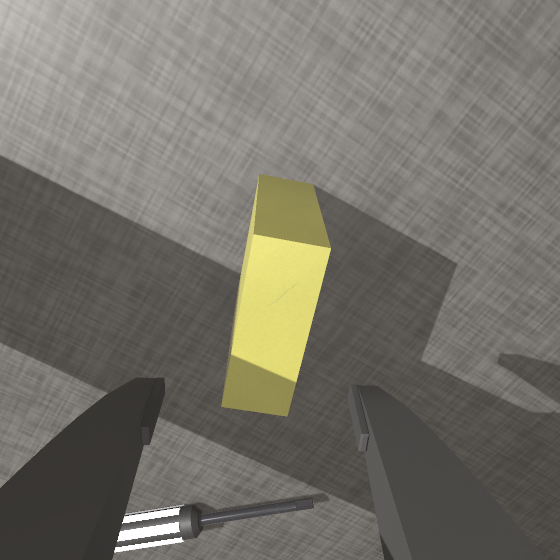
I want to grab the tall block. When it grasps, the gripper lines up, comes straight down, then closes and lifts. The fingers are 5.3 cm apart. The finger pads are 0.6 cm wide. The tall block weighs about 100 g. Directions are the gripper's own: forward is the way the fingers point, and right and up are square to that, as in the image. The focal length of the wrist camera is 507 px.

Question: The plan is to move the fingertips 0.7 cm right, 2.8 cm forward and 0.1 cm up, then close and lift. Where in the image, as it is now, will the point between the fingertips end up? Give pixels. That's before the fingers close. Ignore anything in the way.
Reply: (278, 335)

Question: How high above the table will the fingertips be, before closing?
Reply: 6.9 cm

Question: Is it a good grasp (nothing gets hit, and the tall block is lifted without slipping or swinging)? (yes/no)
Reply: yes
